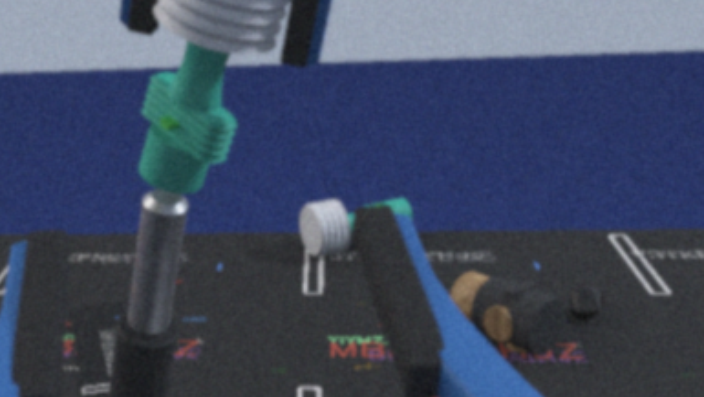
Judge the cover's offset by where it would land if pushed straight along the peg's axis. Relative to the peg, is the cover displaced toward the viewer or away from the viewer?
Away from the viewer

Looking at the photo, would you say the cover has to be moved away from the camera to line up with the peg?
No

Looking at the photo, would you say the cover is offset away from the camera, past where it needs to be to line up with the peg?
Yes

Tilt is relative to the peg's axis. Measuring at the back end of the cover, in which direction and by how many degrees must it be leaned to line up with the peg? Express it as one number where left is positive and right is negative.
+7°
